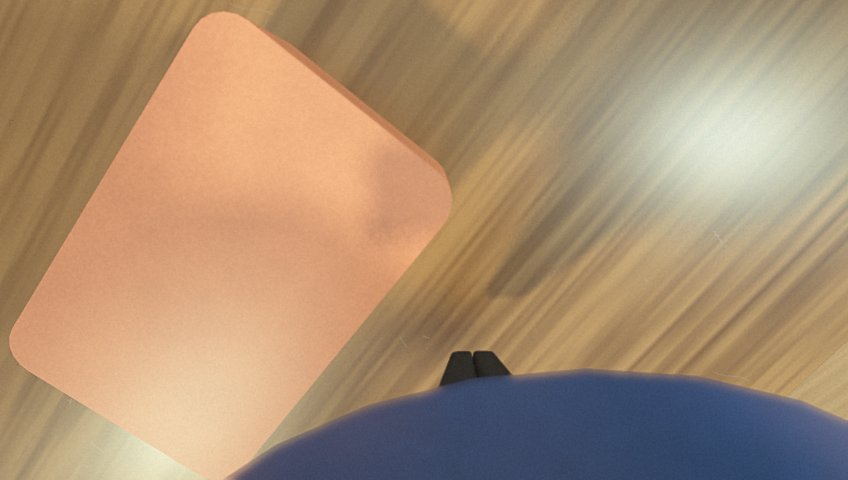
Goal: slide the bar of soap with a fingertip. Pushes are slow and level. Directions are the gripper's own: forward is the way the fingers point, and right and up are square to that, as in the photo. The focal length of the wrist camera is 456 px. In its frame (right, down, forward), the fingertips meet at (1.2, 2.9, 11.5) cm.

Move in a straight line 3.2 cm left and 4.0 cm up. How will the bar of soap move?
It slides, and turns counterclockwise by about 25° (seen from above).

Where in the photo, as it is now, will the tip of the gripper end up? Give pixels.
(333, 202)

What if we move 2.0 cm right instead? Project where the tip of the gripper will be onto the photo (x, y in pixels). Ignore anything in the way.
(552, 355)

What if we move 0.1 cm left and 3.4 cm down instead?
(467, 471)

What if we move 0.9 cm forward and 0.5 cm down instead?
(469, 356)
